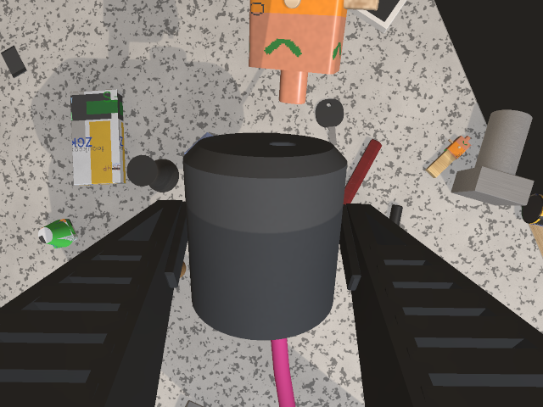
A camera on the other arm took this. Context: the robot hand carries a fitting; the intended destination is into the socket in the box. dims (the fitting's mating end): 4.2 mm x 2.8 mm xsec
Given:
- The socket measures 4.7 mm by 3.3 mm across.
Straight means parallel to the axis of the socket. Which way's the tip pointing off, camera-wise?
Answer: Away from the camera.

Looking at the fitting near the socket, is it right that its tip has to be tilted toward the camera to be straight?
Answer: Yes

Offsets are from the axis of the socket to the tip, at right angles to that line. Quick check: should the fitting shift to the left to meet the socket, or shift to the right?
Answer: It should shift to the left.

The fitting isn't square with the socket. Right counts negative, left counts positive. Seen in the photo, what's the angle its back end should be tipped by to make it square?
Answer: 2°
